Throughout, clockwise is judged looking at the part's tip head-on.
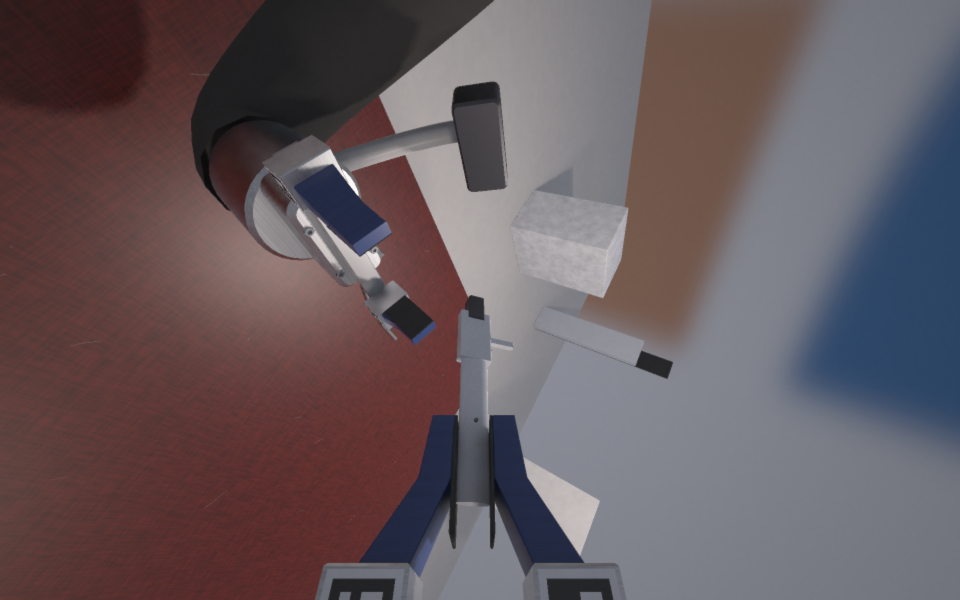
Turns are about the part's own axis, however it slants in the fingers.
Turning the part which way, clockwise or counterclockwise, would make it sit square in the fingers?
Clockwise
